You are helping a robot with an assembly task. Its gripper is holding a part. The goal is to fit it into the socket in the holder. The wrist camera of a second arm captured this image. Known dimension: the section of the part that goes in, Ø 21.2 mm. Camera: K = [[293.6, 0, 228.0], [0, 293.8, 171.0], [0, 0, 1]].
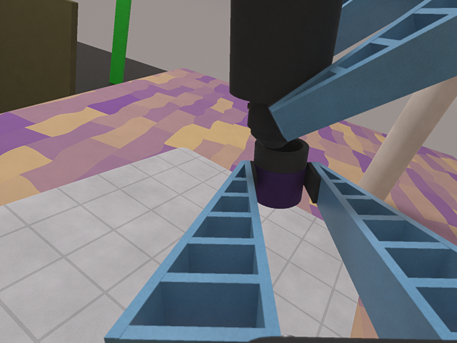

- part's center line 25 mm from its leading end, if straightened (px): (276, 91)
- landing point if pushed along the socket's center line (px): (271, 153)
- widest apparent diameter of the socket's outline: 41 px
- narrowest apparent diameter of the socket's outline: 15 px
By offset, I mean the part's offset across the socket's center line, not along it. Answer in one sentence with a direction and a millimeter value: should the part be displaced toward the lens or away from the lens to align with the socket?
It should be displaced 14.3 mm away from the lens.
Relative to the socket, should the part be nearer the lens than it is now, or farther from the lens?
Farther
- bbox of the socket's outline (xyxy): [261, 136, 302, 151]
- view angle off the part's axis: 67°
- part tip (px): (272, 143)
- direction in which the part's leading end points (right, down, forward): [-0.01, 0.88, 0.48]
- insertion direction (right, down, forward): [-0.02, 0.89, 0.46]
